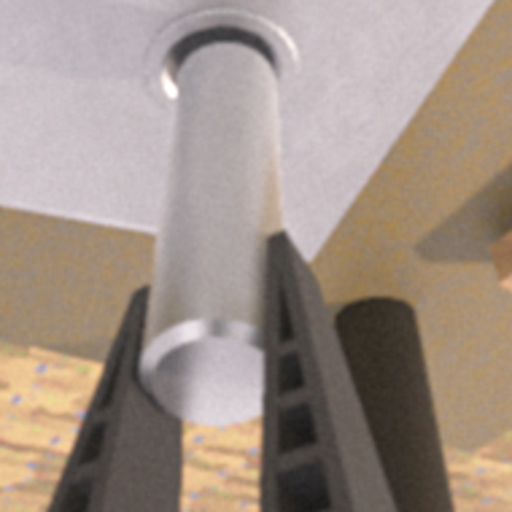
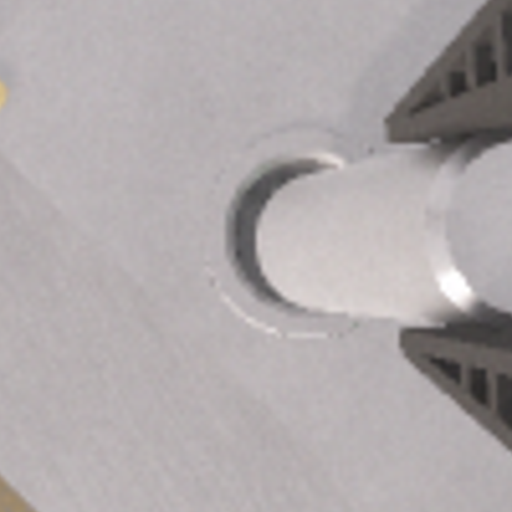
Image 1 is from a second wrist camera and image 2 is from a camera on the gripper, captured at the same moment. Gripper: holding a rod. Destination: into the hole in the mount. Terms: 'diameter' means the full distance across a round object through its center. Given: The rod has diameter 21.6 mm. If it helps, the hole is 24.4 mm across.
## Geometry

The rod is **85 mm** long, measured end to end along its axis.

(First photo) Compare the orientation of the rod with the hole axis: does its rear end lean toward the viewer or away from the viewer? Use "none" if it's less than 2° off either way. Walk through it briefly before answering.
If it were straight, the rod would be seen about 43° from end-on
It's seen about 30° from end-on
Its rear end leans 43 - 30 = 13° toward the viewer, so its tip points away from the viewer
=> toward
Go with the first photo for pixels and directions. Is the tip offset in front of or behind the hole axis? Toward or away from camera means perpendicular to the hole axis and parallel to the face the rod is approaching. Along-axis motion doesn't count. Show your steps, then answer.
Tip at (226, 83), hole at (221, 71)
Gap along the axis ≈ 6.8 mm
Pushed straight in, it lands at (225, 62)
Its miss has a component of 8.9 px toward the viewer
Scale that way ≈ 3.35 px/mm
Offset = 8.9 / 3.35 = 2.7 mm
=> in front
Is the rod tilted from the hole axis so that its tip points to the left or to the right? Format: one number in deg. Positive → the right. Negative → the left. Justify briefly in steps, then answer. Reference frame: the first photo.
Tip at (226, 83)
50 mm back along its center line: (221, 227)
If it were straight, that would be at (235, 273)
The difference has a component of 12.4 px to the left
At about 5.66 px/mm, that's 12.4 / 5.66 = 2.2 mm
Its rear end leans asin(2.2 / 50) = 3° that way, so its tip points to the right
=> 3
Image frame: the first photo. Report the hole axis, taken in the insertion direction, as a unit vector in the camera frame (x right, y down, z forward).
[-0.04, -0.75, 0.66]
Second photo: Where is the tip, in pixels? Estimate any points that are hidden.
(320, 241)
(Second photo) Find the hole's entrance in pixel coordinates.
(307, 232)
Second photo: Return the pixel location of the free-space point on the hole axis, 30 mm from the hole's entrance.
(308, 216)
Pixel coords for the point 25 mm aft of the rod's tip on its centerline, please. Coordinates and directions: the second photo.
(364, 238)
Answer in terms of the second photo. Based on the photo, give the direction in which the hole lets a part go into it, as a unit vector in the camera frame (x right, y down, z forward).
[-0.01, 0.06, 1.00]
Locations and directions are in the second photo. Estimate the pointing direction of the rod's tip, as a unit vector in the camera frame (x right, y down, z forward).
[-0.24, 0.01, 0.97]
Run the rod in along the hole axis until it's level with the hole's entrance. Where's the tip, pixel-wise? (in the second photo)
(319, 244)
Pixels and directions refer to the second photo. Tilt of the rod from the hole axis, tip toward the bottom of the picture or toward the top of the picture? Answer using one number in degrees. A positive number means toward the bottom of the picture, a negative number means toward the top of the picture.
-3
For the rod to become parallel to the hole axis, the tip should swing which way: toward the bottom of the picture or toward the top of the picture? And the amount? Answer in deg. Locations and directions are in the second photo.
down, 3°
